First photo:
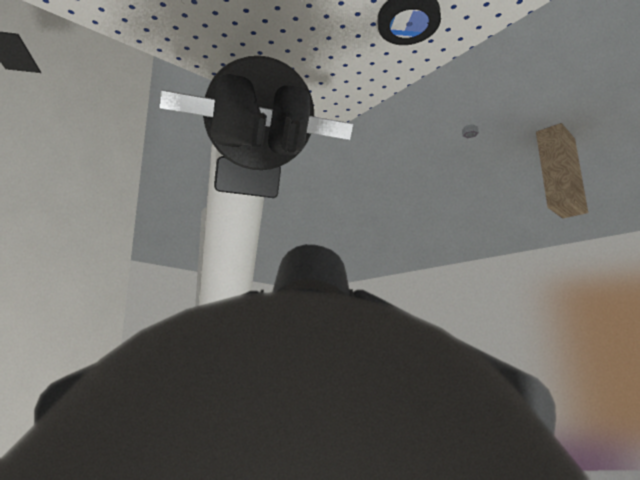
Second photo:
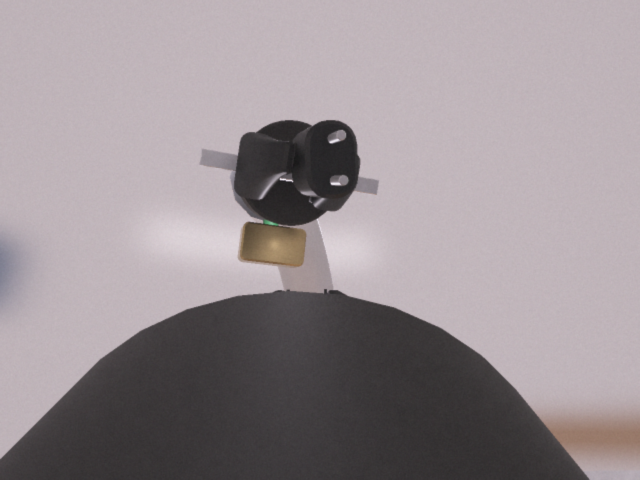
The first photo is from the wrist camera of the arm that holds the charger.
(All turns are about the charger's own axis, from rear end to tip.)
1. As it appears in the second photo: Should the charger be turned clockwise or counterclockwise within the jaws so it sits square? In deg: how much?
Clockwise, 13°
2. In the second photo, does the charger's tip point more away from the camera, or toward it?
Toward
